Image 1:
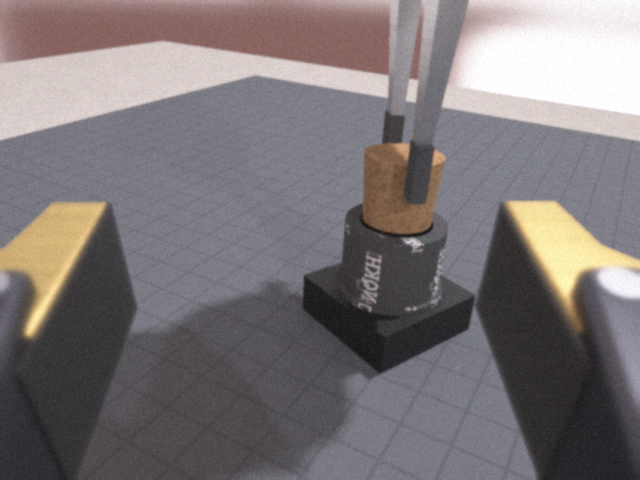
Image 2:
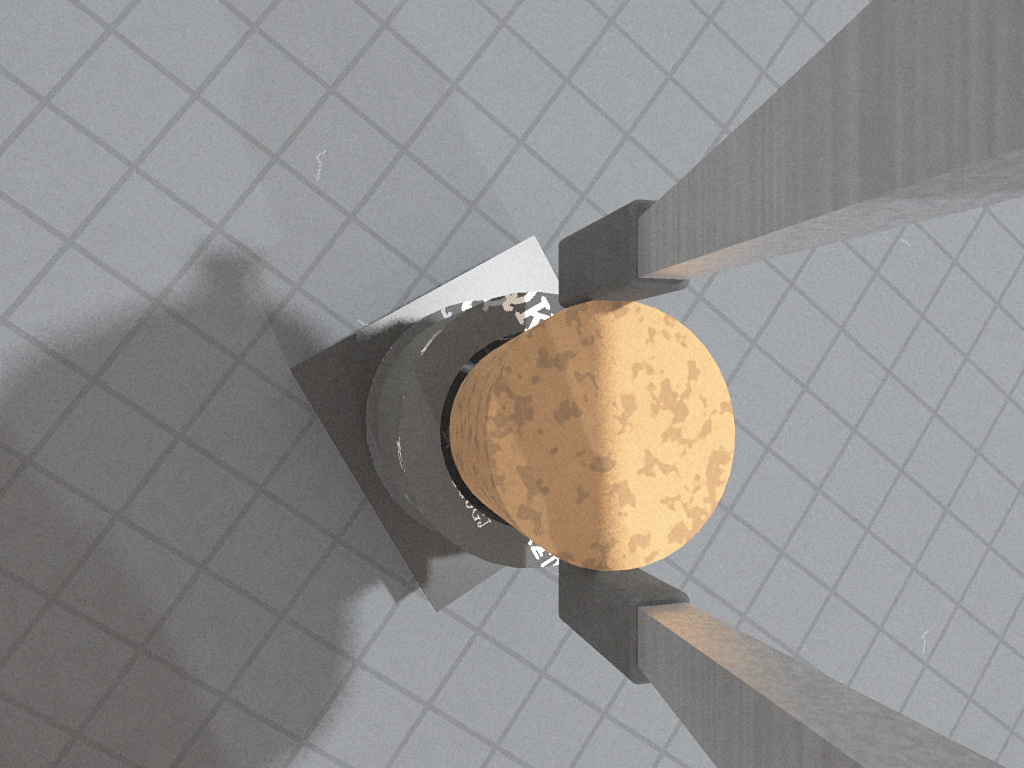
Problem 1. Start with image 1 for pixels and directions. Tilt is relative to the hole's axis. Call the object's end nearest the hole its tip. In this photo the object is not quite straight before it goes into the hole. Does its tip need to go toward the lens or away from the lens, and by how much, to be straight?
Away from the lens, 2°

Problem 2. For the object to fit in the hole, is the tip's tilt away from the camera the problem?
No

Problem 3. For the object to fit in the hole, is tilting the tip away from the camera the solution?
Yes
